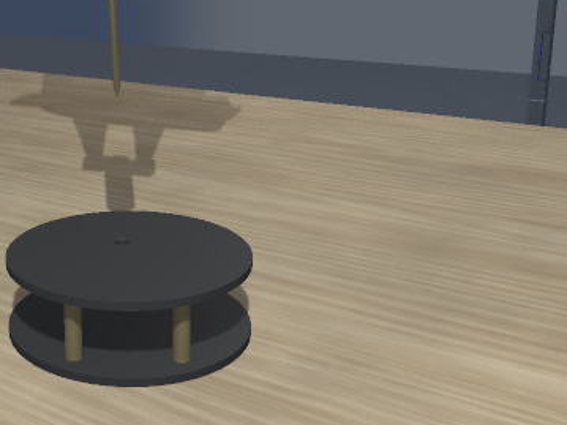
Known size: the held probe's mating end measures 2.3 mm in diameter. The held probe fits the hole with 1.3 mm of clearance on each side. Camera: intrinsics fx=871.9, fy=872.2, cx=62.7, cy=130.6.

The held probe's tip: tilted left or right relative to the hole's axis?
right
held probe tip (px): (117, 96)
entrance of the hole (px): (121, 241)
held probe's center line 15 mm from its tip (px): (114, 48)
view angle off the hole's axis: 69.2°
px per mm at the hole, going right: 3.1
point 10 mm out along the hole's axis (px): (121, 212)
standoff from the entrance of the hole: 48.0 mm
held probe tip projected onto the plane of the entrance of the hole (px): (119, 244)
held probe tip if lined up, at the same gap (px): (119, 95)
